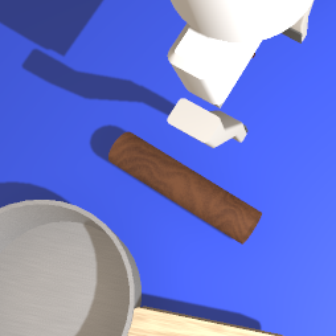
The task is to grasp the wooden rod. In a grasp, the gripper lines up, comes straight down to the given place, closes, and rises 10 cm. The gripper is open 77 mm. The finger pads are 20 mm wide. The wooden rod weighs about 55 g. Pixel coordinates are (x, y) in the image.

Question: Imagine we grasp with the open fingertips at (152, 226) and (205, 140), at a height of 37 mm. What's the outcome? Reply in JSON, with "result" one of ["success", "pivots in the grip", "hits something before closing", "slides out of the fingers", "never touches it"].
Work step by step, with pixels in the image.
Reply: Way in: clear.
Between the pads: nothing. They close 7 mm short of it.
Answer: {"result": "never touches it"}
